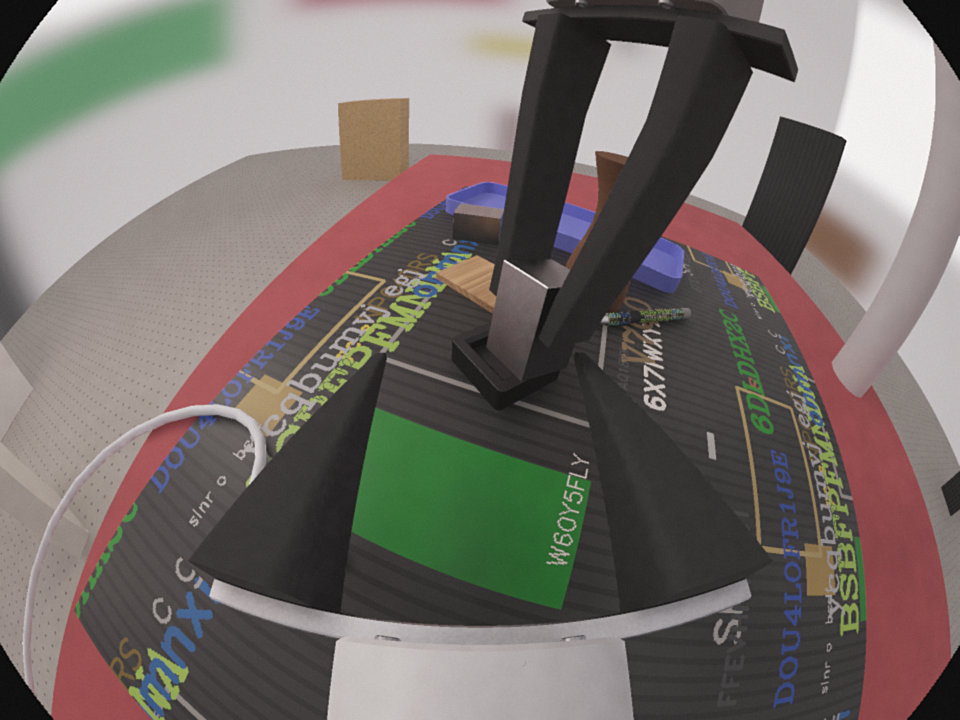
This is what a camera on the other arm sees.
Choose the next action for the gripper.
Tilt the held block's upper end 2° to the left and 11° toward the viewer, pivoting on its tip. Twist it 5° anticlockwise, as seen from its upper end. Move the held block 9.3 mm to the left and 21.3 mm away from the viewer. Then slide it straight in.
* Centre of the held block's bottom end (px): (526,357)
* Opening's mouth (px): (508,347)
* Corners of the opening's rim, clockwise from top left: (469,340), (512,323), (548,354), (503,376)
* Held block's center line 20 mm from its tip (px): (537,318)
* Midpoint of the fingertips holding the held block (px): (538,313)
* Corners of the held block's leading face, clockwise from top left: (486,347), (530,338), (566,368), (521,382)
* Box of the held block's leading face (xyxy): [486, 338, 566, 382]
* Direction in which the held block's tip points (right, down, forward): [-0.16, 0.81, 0.57]
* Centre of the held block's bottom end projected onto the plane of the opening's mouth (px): (520,381)
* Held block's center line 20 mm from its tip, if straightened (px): (534,322)
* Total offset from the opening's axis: 23.2 mm
